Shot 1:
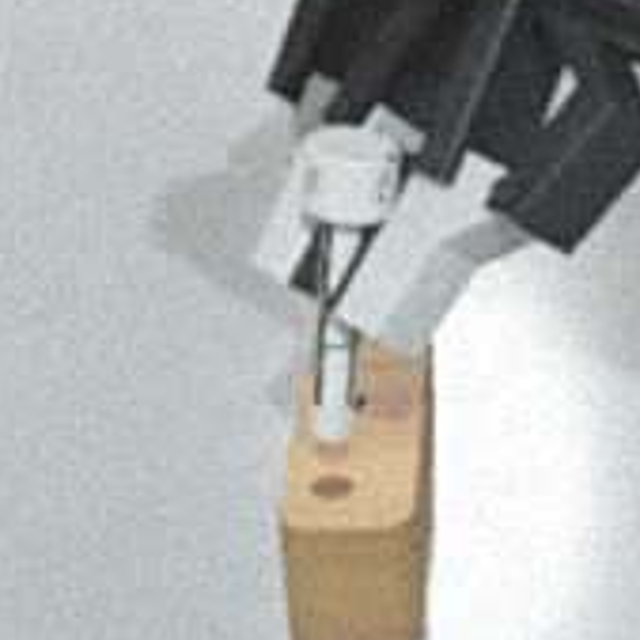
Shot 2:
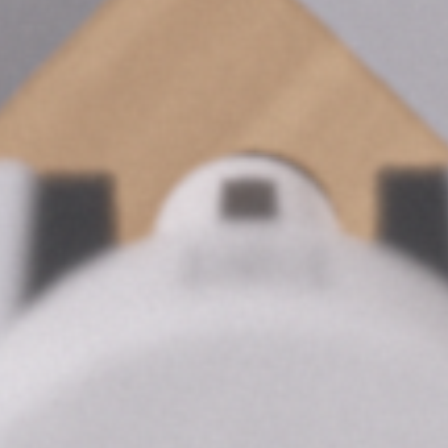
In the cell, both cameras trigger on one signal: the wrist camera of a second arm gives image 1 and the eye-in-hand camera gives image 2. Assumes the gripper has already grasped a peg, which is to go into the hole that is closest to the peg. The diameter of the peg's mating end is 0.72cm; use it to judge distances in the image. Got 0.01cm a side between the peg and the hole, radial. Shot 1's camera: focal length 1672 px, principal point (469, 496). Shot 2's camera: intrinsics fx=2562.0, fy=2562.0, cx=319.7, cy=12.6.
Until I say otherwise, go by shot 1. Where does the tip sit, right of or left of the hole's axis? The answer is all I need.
Right

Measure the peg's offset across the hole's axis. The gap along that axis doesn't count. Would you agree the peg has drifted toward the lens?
Yes

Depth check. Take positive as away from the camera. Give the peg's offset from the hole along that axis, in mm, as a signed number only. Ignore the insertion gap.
-1.1

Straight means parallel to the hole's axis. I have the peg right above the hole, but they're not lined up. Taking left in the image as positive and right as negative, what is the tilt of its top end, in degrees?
-8°

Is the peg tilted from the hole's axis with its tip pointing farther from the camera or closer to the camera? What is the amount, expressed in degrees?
Closer, 1°
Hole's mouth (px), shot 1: (332, 486)
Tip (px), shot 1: (331, 429)
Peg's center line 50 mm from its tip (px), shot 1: (351, 148)
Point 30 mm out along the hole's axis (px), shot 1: (319, 335)
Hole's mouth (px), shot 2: (255, 236)
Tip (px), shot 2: (247, 248)
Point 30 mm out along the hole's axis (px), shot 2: (326, 277)
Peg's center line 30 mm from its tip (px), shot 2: (250, 427)
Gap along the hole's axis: 12.4 mm
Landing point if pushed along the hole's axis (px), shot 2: (226, 234)
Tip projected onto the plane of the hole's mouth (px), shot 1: (336, 490)
